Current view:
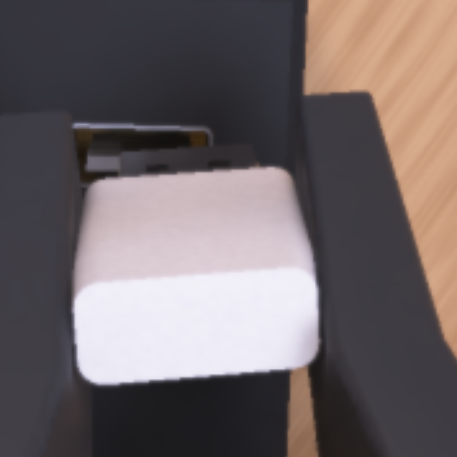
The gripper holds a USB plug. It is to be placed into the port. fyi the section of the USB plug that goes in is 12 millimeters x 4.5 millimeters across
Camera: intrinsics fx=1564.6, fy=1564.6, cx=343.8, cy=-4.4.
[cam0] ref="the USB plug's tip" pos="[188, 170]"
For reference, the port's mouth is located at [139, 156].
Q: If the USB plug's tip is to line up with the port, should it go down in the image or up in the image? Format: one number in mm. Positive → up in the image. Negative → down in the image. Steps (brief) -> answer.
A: Leading end at [188, 170], port at [139, 156]
Gap along the axis ≈ 3.4 mm
Pushed straight in, it lands at [188, 163]
Its miss has a component of 7.3 px down in the image
Scale that way ≈ 10.69 px/mm
Offset = 7.3 / 10.69 = 0.7 mm
Final answer: 0.7
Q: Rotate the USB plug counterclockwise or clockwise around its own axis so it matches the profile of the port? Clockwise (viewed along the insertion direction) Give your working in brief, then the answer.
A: Across its leading end, its midline runs from [121, 175] to [255, 165]
Matched to the port, that would run from [121, 169] to [255, 172]
So it's rolled about 6° counterclockwise
Final answer: clockwise
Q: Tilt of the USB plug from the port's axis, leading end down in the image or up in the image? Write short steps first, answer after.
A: Leading end at [188, 170]
30 mm back along its center line: [196, 299]
If it were straight, that would be at [192, 259]
The difference has a component of 41.4 px down in the image
At about 13.7 px/mm, that's 41.4 / 13.7 = 3.0 mm
Its back end leans asin(3.0 / 30) = 6° that way, so its leading end points up in the image
Final answer: up
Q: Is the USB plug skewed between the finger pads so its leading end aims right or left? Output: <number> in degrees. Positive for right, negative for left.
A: 0
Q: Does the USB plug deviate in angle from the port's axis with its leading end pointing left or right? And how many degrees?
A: 0°
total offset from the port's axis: 4.5 mm
